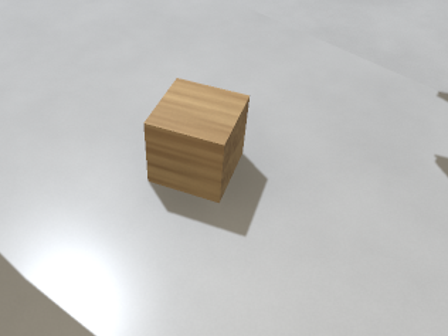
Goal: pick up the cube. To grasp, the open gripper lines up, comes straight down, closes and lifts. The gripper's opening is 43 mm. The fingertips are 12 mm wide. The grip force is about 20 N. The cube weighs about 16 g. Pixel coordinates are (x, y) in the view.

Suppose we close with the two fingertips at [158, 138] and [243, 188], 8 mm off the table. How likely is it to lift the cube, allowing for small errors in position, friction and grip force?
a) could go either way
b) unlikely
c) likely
a
